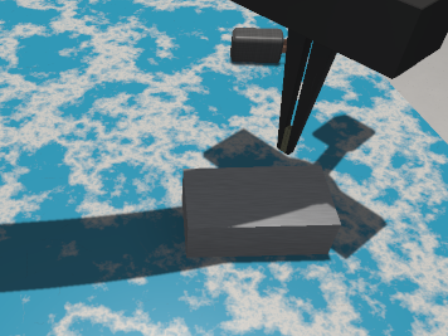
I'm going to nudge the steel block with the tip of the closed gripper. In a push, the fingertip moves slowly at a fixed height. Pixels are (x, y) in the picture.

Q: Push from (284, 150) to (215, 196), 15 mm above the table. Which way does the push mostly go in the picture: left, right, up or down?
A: left

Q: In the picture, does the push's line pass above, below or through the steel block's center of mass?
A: Above it

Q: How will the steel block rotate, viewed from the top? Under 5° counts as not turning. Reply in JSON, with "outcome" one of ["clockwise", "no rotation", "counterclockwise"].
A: {"outcome": "counterclockwise"}
